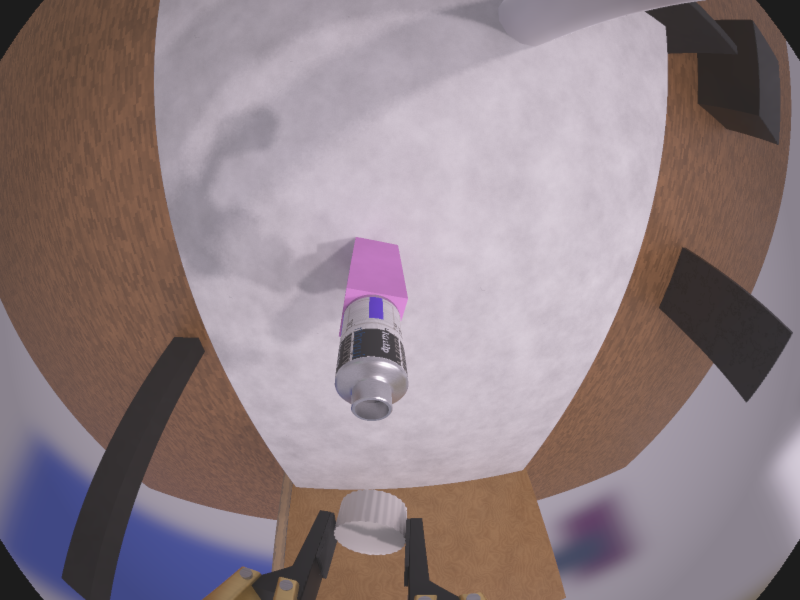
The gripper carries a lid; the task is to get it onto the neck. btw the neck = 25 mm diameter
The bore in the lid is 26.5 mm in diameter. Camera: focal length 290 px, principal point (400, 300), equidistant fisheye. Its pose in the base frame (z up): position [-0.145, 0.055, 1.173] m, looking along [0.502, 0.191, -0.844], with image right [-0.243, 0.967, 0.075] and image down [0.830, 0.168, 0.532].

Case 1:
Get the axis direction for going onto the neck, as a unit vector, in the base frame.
[0.00, 0.00, -1.00]

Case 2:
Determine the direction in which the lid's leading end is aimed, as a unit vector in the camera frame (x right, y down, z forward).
[0.04, -0.21, 0.98]

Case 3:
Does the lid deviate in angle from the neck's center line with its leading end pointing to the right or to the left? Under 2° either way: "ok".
Right

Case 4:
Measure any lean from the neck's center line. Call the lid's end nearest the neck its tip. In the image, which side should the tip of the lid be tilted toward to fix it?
Left

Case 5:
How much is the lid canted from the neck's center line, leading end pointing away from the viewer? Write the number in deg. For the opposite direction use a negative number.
+20

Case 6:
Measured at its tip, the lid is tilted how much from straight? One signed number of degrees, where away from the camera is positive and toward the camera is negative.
+20°

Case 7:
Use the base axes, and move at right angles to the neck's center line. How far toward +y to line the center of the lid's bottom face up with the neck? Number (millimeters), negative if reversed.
+0.5

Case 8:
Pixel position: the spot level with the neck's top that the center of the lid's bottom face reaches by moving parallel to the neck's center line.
(371, 408)

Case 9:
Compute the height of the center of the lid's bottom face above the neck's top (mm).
62.6 mm

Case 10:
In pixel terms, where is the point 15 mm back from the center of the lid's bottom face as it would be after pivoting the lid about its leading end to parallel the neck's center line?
(375, 538)

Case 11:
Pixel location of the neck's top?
(371, 410)

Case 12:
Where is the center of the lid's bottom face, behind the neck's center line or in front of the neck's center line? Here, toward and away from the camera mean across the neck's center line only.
In front

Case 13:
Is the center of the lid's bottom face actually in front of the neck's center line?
Yes

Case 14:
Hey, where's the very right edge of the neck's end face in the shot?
(391, 410)

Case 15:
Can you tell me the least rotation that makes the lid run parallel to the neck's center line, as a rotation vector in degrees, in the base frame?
[-11, 18, 0]

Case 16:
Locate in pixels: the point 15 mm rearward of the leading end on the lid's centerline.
(370, 534)

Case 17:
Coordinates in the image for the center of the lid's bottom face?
(373, 509)

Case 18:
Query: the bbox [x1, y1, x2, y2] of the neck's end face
[351, 398, 391, 421]
